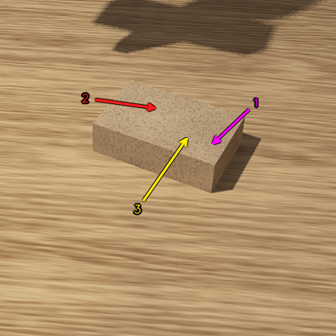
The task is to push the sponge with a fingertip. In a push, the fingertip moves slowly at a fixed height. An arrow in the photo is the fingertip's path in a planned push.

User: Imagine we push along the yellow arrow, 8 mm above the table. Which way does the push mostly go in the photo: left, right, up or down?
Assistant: up

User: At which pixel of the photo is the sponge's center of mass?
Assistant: [168, 133]

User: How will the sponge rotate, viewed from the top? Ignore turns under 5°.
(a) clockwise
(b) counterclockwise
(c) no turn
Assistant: b
